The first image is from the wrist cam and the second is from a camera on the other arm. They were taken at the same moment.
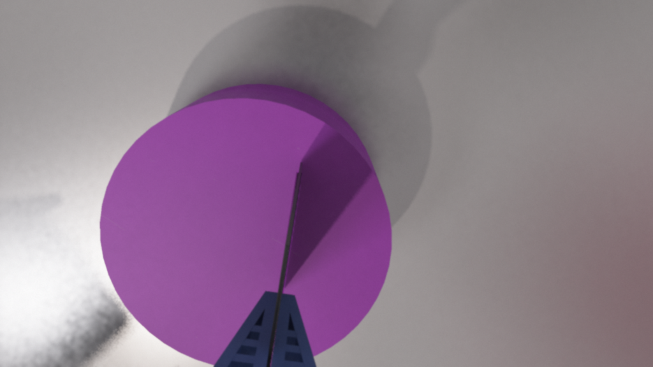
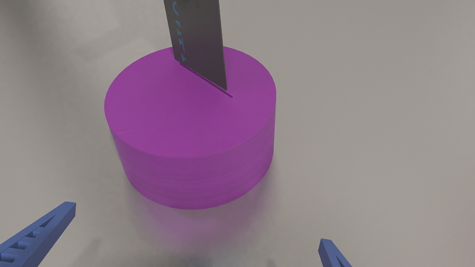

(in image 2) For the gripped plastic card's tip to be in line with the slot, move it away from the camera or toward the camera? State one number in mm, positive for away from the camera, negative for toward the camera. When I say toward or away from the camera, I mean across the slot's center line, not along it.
-4
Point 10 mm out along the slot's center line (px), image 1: (287, 250)
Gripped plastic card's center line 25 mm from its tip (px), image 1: (286, 255)
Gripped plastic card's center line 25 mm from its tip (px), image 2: (195, 42)
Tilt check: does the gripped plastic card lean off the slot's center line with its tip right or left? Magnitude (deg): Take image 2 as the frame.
1 deg right
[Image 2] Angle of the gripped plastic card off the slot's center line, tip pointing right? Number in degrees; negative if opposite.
1
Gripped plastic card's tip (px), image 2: (199, 73)
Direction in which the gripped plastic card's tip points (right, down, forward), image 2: [0.06, 0.71, 0.70]
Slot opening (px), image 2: (204, 78)
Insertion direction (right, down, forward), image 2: [0.03, 0.70, 0.72]
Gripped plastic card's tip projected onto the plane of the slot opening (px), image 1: (291, 228)
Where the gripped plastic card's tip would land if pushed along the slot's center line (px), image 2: (199, 75)
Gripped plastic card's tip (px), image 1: (290, 230)
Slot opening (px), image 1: (288, 240)
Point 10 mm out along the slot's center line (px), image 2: (203, 66)
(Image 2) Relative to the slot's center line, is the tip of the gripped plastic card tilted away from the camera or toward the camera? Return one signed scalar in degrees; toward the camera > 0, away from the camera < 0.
1
